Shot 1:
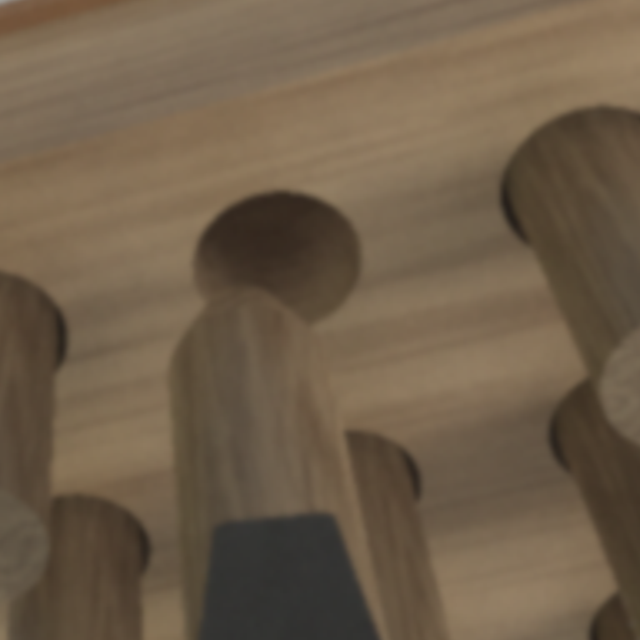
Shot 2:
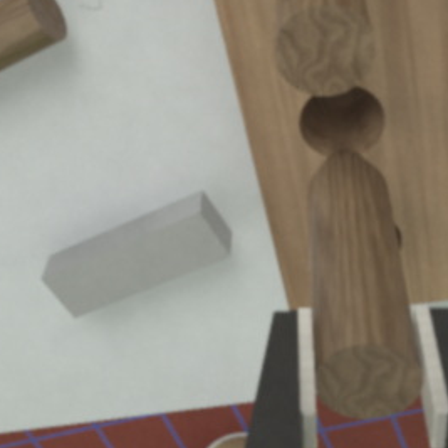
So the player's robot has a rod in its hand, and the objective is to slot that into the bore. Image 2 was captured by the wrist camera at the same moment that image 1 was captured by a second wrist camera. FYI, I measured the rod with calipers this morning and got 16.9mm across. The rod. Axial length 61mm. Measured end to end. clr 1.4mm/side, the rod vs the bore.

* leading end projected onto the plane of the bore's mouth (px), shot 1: x=234, y=269
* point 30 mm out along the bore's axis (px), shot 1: x=306, y=423
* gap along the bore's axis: 10 mm
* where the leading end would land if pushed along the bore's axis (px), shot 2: x=341, y=141
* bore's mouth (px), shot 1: x=277, y=264

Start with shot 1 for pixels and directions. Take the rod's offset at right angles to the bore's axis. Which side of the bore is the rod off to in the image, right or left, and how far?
Left, 5 mm
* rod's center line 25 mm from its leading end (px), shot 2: x=352, y=237

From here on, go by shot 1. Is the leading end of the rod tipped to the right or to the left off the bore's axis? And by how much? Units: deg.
0 deg
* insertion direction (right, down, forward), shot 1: [0.02, -0.53, 0.85]

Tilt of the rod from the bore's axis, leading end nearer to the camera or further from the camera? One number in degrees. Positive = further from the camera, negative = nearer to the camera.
0
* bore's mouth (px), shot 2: x=341, y=122
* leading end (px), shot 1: x=240, y=319
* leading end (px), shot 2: x=344, y=165
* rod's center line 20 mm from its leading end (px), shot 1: x=256, y=430
